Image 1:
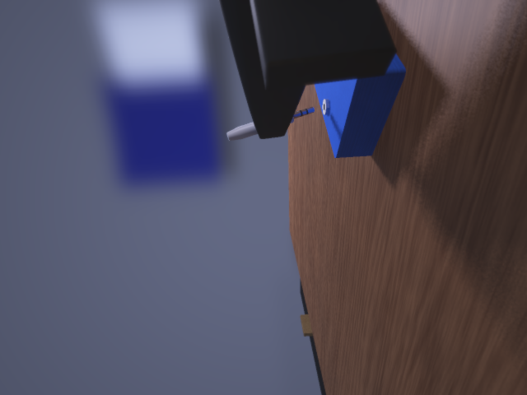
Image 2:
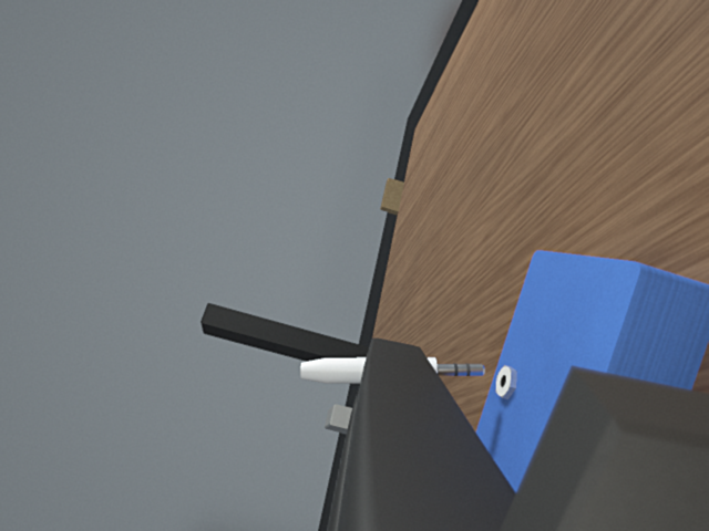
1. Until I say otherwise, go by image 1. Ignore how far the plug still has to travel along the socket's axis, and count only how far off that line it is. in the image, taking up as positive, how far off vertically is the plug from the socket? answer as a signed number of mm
-1.0 mm

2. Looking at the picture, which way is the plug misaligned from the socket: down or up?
Down

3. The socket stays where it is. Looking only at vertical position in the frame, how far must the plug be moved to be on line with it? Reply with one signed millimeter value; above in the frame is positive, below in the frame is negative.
+1.0 mm

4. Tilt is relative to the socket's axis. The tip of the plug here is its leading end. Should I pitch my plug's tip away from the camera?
No.

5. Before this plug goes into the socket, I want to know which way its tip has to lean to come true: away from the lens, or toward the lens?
Toward the lens

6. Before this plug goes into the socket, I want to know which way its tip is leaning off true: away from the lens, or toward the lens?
Away from the lens

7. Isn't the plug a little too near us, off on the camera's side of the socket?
No

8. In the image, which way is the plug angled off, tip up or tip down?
Tip up
